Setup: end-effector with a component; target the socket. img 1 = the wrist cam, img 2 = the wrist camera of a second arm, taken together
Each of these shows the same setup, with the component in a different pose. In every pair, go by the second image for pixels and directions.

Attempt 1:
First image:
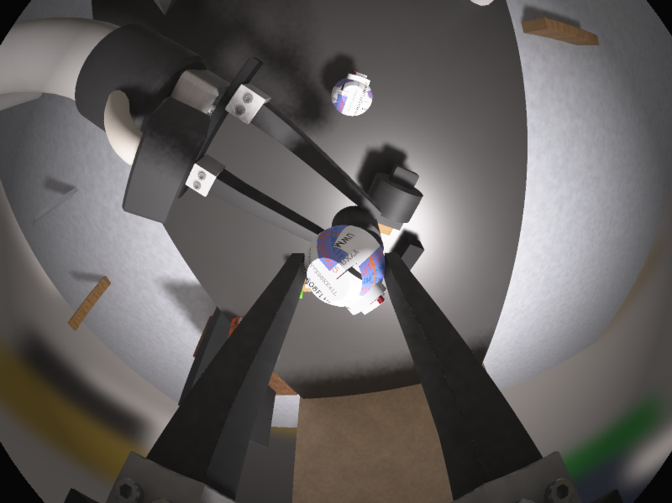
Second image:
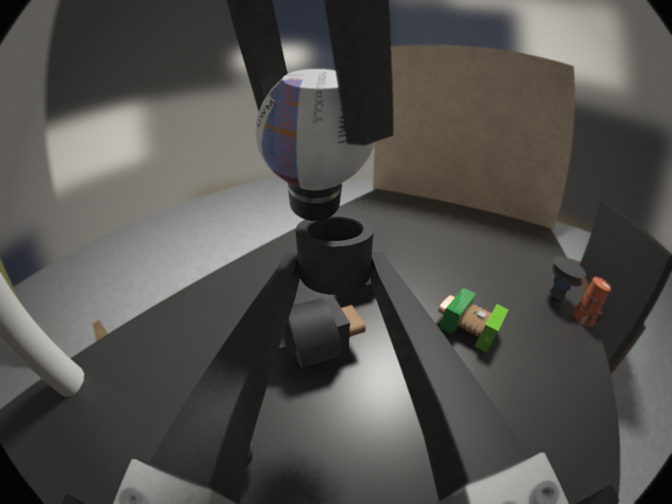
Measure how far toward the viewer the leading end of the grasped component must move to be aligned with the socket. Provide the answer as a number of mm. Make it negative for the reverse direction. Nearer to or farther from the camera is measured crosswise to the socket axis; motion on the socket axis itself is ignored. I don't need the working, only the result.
1.1
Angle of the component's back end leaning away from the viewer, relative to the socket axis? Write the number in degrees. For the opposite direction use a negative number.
-28
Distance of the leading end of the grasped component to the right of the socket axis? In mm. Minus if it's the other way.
-8.2
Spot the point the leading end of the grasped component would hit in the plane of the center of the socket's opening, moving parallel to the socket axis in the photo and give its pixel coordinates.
(315, 227)
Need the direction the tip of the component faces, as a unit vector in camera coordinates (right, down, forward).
[-0.08, 0.56, 0.83]
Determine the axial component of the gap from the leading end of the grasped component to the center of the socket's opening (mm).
11.3 mm

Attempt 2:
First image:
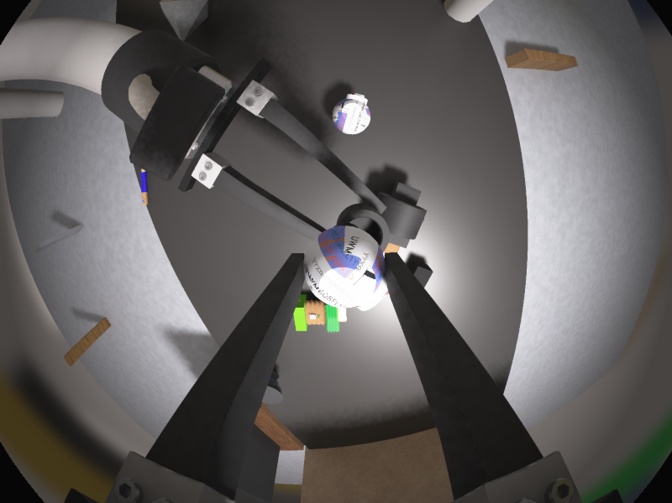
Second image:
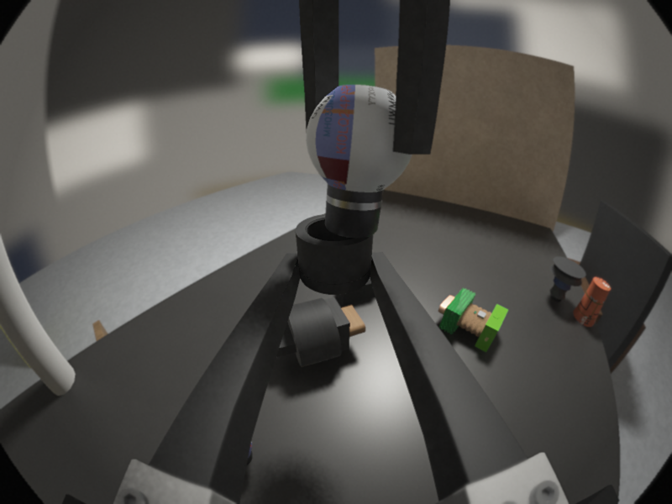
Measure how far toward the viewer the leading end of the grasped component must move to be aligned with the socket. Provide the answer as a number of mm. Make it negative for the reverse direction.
-7.9
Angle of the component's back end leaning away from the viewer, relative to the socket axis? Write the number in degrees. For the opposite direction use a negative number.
2
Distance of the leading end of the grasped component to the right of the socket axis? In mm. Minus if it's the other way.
7.0
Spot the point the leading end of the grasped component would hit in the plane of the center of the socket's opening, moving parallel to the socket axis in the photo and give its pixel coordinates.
(350, 235)
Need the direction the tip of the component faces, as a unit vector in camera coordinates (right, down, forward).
[-0.08, 0.89, 0.44]
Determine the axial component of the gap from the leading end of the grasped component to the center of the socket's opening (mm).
3.8 mm

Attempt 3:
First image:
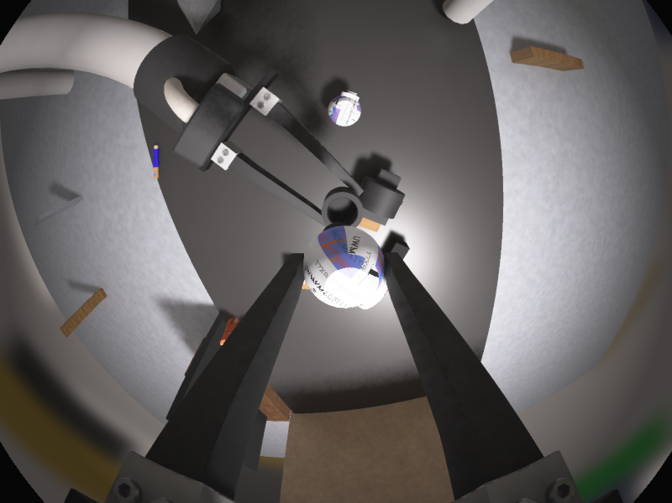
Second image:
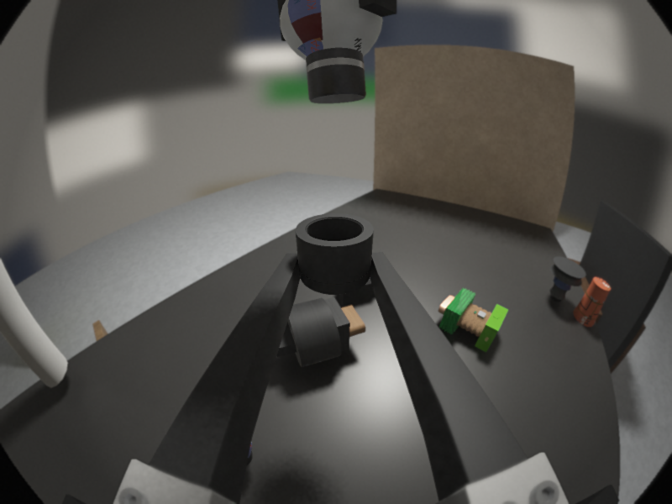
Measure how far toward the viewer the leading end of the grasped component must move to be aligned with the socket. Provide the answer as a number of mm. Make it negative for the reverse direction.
-1.8
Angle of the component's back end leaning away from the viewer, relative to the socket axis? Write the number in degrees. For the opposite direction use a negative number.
4
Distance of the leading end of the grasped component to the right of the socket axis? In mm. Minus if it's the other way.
1.5
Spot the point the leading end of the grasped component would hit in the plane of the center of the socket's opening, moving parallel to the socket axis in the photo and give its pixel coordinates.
(337, 229)
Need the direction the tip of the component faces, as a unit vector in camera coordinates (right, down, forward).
[0.07, 0.91, 0.41]
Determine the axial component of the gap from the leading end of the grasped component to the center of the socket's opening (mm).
53.7 mm
